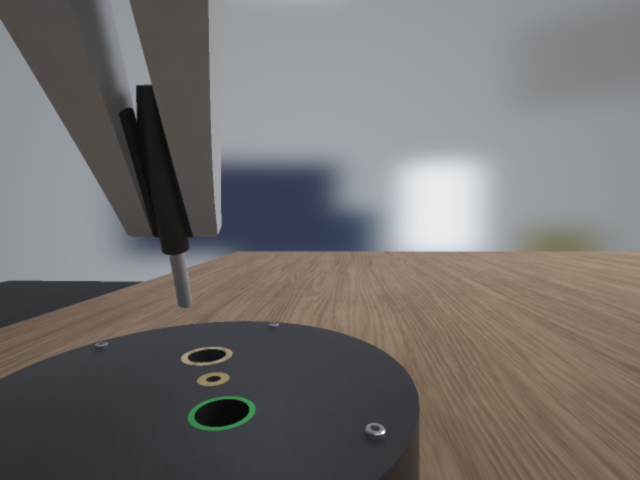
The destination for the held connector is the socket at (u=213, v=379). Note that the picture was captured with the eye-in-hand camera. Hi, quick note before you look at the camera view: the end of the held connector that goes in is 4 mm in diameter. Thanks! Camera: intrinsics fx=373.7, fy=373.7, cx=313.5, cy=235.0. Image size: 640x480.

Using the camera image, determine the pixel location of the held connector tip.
(185, 305)

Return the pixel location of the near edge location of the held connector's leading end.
(185, 308)

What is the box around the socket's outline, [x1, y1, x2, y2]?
[206, 376, 220, 382]

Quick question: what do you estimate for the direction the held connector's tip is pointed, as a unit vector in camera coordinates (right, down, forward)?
[0.00, 0.91, 0.42]

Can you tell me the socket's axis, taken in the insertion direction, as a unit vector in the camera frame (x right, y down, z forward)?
[0.01, 1.00, 0.05]

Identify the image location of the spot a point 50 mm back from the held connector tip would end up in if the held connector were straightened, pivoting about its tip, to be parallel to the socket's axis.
(181, 127)

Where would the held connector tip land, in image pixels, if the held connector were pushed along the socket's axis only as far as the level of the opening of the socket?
(187, 390)

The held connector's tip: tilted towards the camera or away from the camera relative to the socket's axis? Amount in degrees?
Away, 21°

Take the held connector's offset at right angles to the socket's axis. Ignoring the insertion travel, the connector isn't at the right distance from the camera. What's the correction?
Move it farther from the camera.

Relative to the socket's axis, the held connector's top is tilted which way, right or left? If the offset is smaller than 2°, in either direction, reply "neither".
Left

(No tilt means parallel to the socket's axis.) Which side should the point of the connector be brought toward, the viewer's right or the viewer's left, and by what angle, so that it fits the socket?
The viewer's left, 6°
